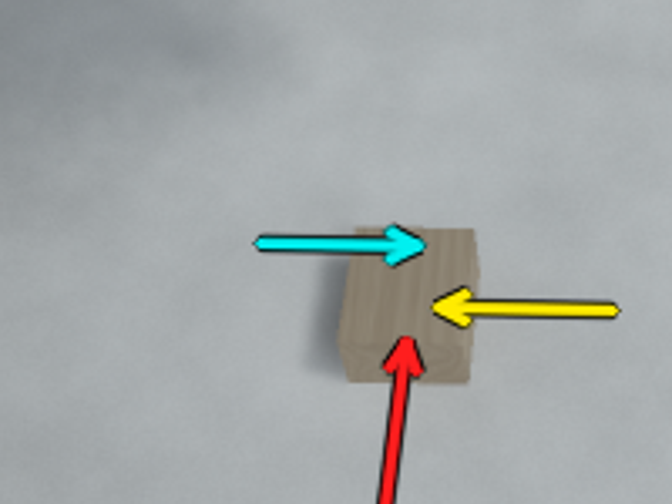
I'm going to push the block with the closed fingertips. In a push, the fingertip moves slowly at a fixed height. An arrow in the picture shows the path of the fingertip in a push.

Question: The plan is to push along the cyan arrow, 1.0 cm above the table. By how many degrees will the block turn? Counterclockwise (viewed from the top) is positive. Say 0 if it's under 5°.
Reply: -45
